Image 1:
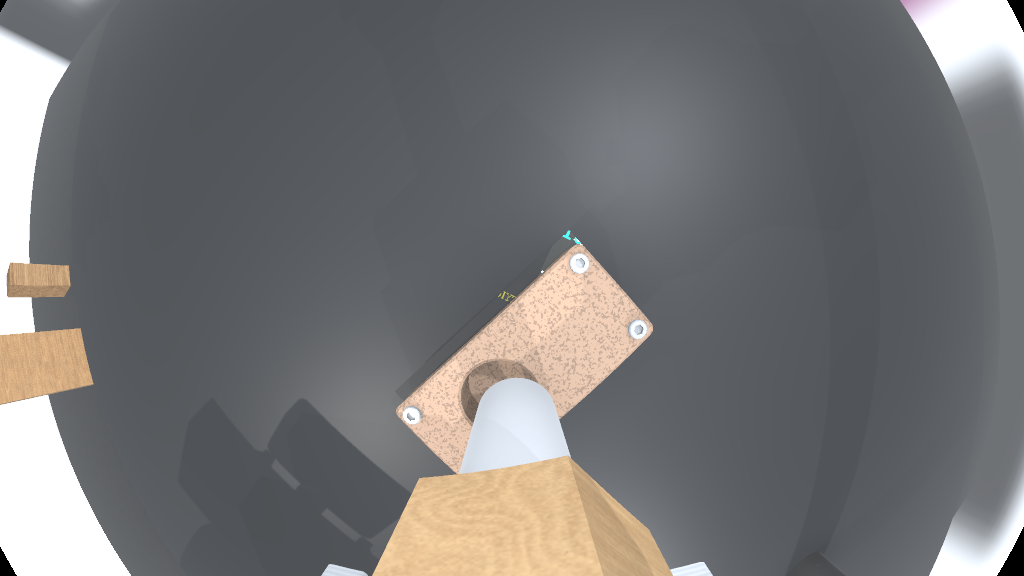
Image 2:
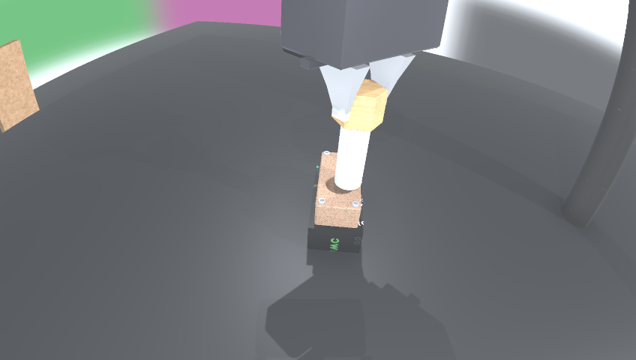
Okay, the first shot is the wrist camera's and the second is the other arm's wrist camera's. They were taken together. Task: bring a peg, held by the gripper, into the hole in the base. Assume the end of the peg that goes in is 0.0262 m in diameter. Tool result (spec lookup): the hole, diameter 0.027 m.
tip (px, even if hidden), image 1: x=516, y=412
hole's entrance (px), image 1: x=499, y=398
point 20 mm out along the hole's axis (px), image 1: x=496, y=420
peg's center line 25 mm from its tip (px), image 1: x=516, y=444
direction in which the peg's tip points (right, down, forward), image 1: [0.02, 0.00, 1.00]
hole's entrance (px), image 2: x=340, y=184
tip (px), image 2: x=347, y=182
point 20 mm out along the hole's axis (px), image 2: x=341, y=167
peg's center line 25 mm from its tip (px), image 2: x=350, y=162
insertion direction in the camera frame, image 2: [-0.04, 0.78, 0.62]
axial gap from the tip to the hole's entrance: 2 mm
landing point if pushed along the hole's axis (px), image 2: x=347, y=184
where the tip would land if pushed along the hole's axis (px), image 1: x=516, y=410

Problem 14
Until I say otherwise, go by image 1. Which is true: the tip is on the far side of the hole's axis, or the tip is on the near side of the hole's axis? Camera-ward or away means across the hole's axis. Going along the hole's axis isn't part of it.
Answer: far side

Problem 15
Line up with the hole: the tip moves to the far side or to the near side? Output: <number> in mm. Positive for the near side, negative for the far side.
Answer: 4

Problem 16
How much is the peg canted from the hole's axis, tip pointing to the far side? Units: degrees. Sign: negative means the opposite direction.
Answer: -1

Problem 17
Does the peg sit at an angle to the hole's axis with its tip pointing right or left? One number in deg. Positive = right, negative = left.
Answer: 0
